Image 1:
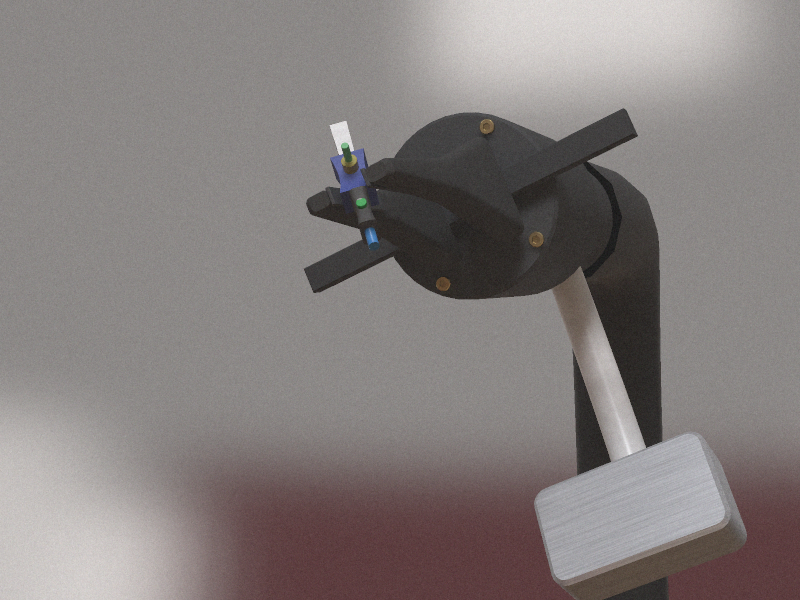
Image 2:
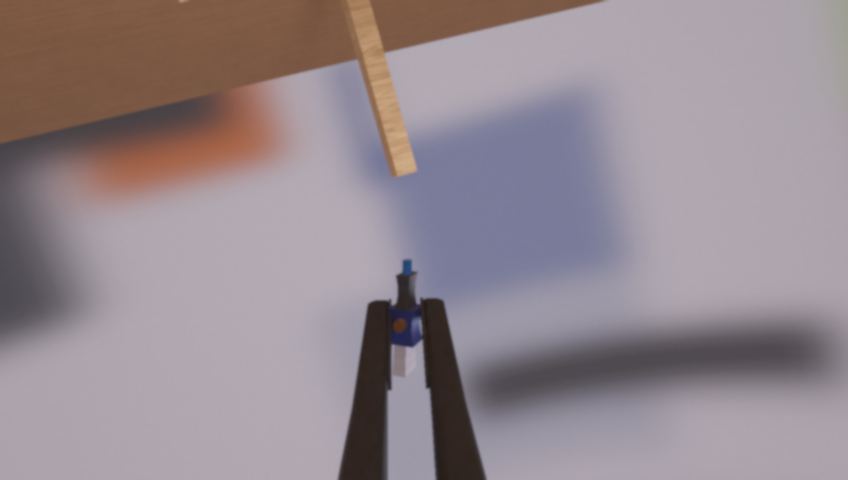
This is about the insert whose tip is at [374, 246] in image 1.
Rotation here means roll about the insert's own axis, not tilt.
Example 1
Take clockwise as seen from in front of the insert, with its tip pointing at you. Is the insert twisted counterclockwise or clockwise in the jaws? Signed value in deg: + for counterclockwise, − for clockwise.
-22.5
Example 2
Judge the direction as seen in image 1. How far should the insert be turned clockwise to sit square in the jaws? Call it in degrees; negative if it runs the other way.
-22.5
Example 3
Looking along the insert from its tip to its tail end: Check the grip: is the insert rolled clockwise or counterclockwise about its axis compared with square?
Clockwise
